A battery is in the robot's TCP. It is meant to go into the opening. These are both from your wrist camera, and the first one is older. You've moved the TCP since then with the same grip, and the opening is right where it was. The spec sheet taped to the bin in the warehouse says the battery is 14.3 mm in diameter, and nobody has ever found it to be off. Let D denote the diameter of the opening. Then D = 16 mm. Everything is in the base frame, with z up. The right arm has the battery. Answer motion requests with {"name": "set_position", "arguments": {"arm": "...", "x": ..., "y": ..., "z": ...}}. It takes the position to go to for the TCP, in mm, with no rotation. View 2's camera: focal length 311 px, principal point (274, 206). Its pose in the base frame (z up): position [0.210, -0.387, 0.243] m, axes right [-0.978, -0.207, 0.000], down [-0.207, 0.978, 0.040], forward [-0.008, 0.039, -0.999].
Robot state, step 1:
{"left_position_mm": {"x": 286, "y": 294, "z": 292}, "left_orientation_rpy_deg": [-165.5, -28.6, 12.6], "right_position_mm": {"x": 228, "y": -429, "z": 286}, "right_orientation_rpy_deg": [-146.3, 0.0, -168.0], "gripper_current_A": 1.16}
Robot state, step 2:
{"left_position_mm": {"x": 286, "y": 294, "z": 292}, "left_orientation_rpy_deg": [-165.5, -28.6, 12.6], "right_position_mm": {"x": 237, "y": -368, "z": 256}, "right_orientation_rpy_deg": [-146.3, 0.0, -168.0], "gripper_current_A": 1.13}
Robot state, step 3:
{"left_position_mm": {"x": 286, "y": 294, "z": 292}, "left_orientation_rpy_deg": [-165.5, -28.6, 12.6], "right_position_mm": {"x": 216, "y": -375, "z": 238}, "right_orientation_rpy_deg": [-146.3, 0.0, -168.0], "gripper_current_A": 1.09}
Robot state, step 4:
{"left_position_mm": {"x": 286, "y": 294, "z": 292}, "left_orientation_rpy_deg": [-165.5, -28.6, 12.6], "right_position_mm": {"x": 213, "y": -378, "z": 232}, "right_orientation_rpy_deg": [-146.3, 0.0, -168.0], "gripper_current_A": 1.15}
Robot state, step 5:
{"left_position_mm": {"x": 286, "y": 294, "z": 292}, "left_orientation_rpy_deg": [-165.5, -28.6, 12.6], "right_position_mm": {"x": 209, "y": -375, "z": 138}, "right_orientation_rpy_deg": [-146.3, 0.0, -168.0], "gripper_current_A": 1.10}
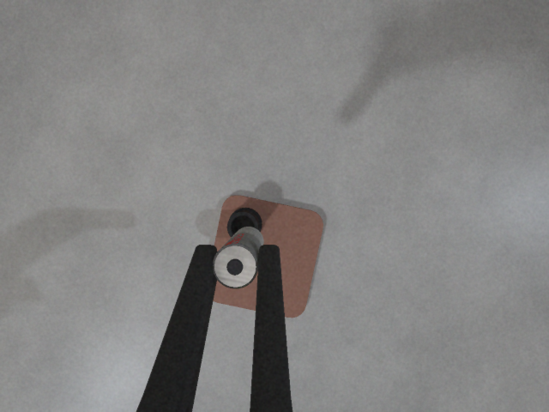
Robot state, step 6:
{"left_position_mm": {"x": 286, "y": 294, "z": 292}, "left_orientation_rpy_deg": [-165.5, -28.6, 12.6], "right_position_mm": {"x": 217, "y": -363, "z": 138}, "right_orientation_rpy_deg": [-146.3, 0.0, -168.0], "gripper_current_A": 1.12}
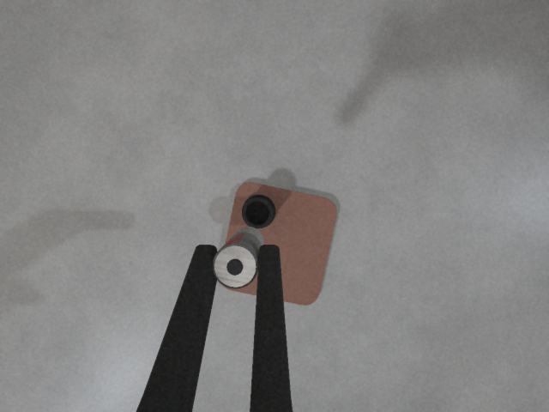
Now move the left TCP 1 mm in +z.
{"name": "set_position", "arguments": {"arm": "left", "x": 286, "y": 294, "z": 293}}
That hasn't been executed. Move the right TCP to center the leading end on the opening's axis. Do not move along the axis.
{"name": "set_position", "arguments": {"arm": "right", "x": 218, "y": -372, "z": 138}}
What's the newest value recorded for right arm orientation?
[-146.3, 0.0, -168.0]
